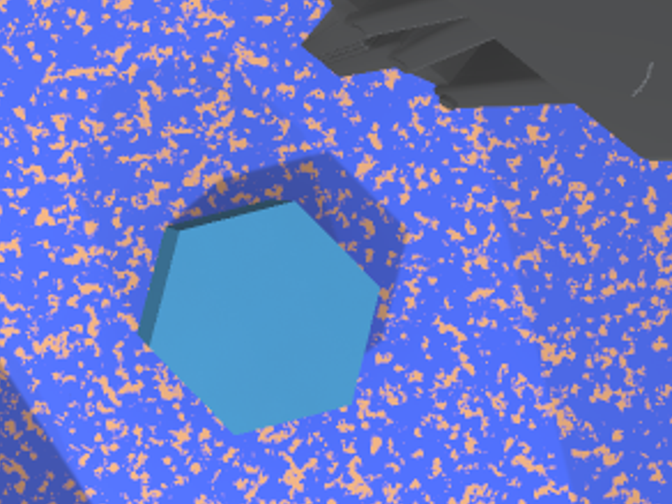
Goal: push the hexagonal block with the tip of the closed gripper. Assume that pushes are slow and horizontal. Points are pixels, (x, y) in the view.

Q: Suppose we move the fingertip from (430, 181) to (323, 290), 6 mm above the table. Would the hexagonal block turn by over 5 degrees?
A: Yes
